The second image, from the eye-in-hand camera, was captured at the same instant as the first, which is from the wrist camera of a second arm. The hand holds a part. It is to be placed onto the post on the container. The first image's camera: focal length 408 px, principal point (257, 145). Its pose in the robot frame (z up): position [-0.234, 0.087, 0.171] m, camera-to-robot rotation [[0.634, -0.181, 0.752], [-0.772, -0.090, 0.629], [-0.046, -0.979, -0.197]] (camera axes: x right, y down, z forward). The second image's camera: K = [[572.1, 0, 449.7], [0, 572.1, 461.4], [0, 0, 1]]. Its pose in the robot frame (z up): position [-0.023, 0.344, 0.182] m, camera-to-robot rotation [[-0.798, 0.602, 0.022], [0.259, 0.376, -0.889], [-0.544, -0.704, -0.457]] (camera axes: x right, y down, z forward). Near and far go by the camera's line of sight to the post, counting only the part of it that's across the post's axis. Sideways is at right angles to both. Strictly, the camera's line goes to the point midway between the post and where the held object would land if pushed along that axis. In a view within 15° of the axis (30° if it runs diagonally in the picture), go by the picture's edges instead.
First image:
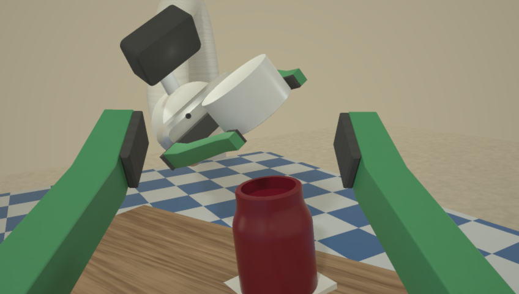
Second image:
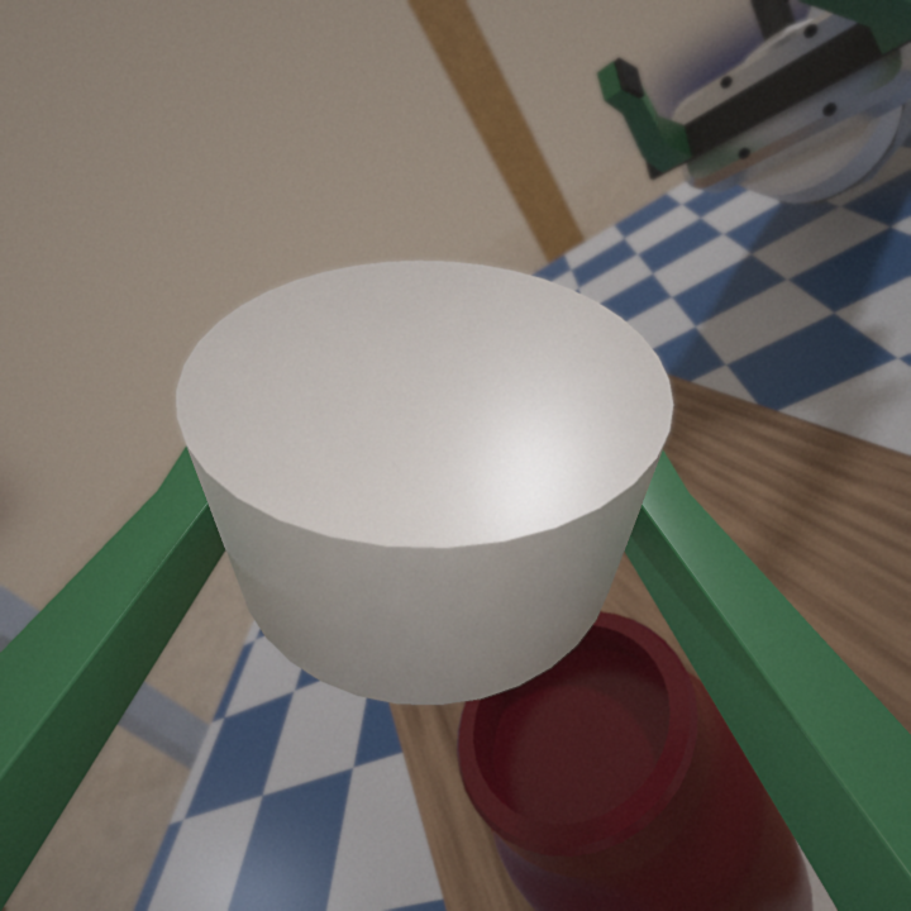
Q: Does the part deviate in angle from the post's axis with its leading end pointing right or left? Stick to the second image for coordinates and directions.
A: left

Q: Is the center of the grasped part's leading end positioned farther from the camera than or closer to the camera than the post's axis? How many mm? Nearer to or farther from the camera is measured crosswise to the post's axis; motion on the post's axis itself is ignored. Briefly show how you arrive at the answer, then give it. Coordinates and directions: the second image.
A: The second image: leading end at (427, 524), post at (564, 711)
The first image: leading end at (258, 112), post at (268, 186)
Let g be the gap along the axis, d the offset away from the second image's camera, and s the offset to the right in the second image
s ≈ -0.2 mm
In the second image it looks 31.7 mm out along the axis: 0.59 g + 0.81 d = 31.7
In the first image it looks 52.5 mm out along the axis: 0.94 g - 0.19 d - 0.28 s = 52.5
Solving: g = 55.5 mm, d = -1.3 mm
So: closer, 1.3 mm

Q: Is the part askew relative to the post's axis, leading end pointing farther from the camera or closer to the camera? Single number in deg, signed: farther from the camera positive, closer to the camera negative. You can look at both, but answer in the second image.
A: 23
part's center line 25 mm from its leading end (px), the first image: (236, 84)
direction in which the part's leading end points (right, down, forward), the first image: [0.60, 0.74, 0.31]
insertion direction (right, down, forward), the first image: [0.11, 0.97, 0.24]
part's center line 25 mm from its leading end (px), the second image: (428, 389)
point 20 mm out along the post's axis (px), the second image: (522, 653)
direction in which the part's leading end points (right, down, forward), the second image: [-0.03, 0.73, 0.68]
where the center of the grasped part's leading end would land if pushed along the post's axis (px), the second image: (567, 717)
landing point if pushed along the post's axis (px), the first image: (266, 185)
